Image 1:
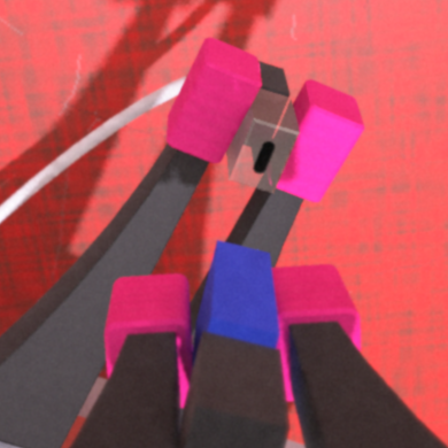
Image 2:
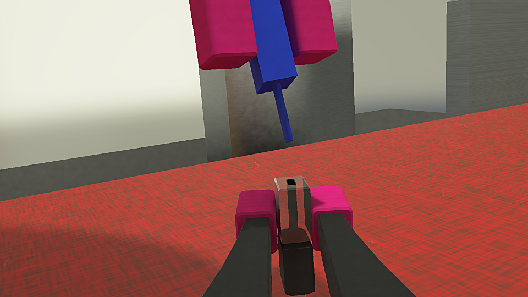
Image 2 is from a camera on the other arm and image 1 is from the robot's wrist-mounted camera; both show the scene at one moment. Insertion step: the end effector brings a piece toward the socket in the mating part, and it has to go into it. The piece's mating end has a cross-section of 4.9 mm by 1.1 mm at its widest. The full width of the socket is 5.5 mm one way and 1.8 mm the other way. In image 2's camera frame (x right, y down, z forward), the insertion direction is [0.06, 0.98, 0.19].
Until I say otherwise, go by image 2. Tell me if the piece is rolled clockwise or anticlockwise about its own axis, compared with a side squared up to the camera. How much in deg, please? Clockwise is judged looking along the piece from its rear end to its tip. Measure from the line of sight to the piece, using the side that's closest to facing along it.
Anticlockwise, 12°
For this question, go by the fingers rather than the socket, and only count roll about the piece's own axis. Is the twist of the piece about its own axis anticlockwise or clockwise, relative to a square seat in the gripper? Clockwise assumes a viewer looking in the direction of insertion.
Clockwise
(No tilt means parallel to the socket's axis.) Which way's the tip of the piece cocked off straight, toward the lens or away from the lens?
Toward
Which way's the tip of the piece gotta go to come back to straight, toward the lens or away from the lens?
Away
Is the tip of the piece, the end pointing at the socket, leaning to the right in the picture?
Yes
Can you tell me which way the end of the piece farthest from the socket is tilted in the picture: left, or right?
Left
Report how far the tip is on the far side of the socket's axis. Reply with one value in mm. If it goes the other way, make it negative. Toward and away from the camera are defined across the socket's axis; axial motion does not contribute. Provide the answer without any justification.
-12.2
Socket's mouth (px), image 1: (264, 157)
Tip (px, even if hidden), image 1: (233, 261)
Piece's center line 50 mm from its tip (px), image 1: (231, 406)
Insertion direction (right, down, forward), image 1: [-0.01, -0.48, 0.88]
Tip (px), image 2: (289, 141)
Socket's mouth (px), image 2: (291, 182)
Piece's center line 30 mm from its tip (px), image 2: (258, 8)
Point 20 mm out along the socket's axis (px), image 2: (286, 101)
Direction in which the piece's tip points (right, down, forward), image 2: [0.23, 0.97, -0.06]
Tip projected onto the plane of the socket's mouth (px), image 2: (292, 196)
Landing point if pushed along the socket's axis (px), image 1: (229, 219)
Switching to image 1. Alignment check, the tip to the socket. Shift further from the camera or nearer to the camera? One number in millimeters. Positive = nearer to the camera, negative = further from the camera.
10.2
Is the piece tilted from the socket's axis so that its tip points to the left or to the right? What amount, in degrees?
Right, 1°
